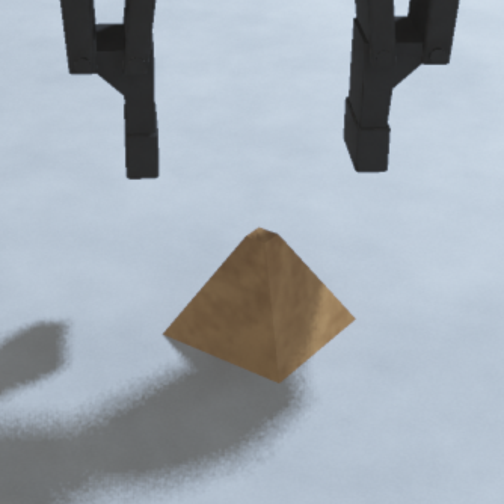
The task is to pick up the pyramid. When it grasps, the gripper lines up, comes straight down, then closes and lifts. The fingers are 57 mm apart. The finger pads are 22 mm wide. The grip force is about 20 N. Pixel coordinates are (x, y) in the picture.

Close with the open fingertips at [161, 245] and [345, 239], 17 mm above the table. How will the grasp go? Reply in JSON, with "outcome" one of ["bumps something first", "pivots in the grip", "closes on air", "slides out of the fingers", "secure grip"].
{"outcome": "slides out of the fingers"}
